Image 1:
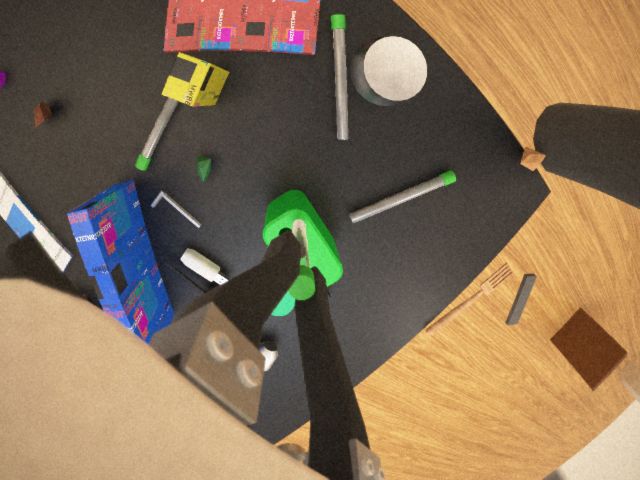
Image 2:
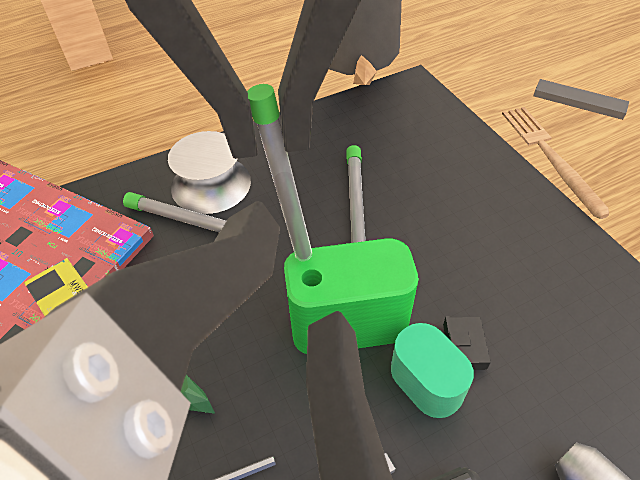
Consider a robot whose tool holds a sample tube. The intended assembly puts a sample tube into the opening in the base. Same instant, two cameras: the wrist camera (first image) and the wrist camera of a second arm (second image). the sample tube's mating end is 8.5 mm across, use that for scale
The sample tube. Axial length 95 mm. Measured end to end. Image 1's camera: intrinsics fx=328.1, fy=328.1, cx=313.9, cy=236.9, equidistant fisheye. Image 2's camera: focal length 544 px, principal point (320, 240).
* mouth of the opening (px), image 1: (286, 234)
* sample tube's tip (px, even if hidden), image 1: (298, 225)
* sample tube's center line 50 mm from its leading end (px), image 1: (299, 249)
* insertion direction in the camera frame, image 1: [-0.07, -0.40, 0.91]
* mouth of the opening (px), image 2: (311, 277)
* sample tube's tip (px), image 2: (304, 255)
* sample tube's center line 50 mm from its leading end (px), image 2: (284, 182)
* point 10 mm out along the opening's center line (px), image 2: (311, 265)
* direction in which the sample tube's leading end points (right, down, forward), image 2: [0.15, 0.64, 0.75]
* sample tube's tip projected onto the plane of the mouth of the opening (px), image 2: (304, 259)
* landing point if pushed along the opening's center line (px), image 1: (298, 223)
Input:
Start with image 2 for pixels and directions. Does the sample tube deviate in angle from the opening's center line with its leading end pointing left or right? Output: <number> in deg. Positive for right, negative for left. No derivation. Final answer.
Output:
7.0
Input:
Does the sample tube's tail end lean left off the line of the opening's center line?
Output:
yes
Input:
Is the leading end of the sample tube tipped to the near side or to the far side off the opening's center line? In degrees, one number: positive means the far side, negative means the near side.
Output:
-2.4
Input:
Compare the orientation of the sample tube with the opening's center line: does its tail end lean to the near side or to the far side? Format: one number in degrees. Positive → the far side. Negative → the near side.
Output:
2.4
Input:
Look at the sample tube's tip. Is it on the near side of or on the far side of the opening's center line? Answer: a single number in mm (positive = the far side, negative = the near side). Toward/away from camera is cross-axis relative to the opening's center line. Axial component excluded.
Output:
11
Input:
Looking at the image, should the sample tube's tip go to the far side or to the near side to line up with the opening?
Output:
near side
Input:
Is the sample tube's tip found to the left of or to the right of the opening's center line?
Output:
left
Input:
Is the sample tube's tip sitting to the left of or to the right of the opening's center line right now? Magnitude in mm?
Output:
left, 3 mm
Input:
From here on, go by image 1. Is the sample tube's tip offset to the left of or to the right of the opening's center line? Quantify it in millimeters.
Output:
right, 9 mm
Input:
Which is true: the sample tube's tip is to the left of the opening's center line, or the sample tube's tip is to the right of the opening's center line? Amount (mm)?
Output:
right, 9 mm
